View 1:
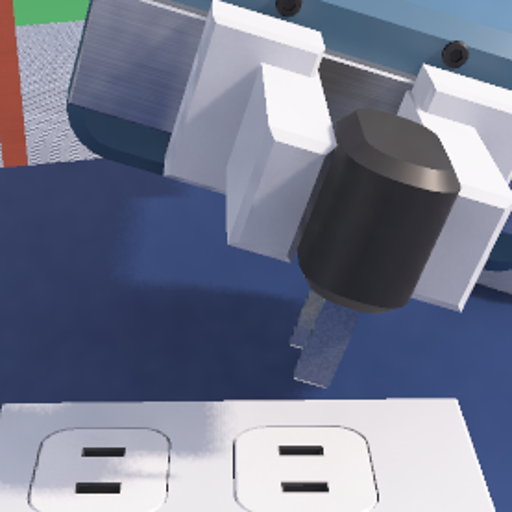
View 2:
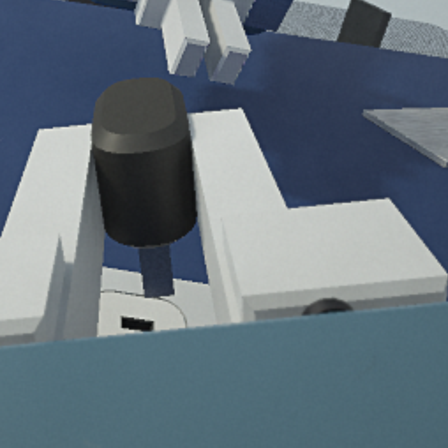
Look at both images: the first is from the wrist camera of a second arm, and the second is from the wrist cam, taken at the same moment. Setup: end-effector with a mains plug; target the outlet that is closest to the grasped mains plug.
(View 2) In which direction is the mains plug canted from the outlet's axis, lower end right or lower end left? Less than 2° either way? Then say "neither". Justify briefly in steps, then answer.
Lower end at [158, 273]
30 mm back along its center line: [144, 152]
If it were straight, that would be at [191, 154]
The difference has a component of 45.6 px left
At about 4.94 px/mm, that's 45.6 / 4.94 = 9.2 mm
Its rear end leans asin(9.2 / 30) = 18° that way, so its lower end points right
=> Right
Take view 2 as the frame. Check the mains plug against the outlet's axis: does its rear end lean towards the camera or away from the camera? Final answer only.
Towards
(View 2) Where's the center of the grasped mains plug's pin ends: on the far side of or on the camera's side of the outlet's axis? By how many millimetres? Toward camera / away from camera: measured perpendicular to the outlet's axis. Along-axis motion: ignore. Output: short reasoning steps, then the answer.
View 2: lower end at [158, 273], outlet at [137, 347]
View 1: lower end at [307, 365], outlet at [302, 468]
Let g be the gap along the axis, d the offset away from view 2's camera, and s the offset to the right in view 2
s ≈ 0.0 mm
In view 2 it looks 14.6 mm out along the axis: 0.68 g + 0.73 d = 14.6
In view 1 it looks 18.0 mm out along the axis: 0.85 g - 0.52 d + 0.09 s = 18.0
Solving: g = 21.3 mm, d = 0.2 mm
=> 0.2 mm to the far side
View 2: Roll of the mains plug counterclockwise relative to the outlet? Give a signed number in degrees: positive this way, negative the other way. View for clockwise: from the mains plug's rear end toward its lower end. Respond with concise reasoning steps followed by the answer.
Across its lower end, its midline runs from [143, 274] to [172, 271]
Matched to the outlet, that would run from [143, 274] to [172, 271]
So it's rolled about 0°
=> 0
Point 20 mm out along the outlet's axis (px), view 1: [307, 371]
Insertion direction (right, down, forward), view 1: [0.06, 0.82, 0.56]
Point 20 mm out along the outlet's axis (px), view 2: [157, 278]
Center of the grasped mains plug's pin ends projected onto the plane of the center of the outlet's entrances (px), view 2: [137, 347]
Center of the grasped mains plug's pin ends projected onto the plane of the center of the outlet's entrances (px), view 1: [302, 468]
